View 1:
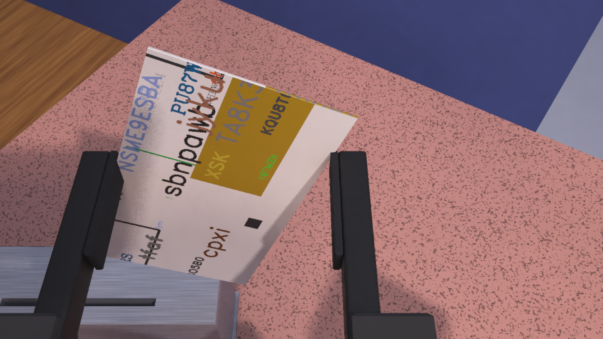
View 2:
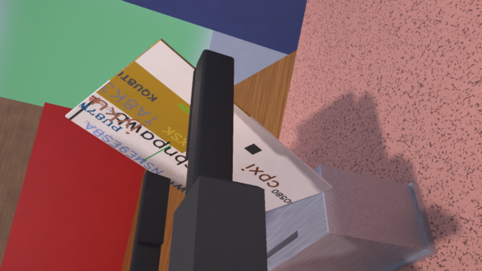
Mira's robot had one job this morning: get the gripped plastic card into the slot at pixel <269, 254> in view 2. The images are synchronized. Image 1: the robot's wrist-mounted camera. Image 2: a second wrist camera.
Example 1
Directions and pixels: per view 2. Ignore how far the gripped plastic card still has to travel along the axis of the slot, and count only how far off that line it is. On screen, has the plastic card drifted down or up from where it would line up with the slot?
Up

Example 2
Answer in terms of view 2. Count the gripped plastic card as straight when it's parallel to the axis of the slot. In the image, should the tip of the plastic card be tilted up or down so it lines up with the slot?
up

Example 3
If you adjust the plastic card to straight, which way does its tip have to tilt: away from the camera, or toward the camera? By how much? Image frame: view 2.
Toward the camera, 19 degrees

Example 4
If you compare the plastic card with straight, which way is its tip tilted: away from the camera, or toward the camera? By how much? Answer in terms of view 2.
Away from the camera, 19 degrees

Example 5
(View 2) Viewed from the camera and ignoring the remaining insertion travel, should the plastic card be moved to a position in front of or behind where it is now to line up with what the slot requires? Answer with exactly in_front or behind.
behind
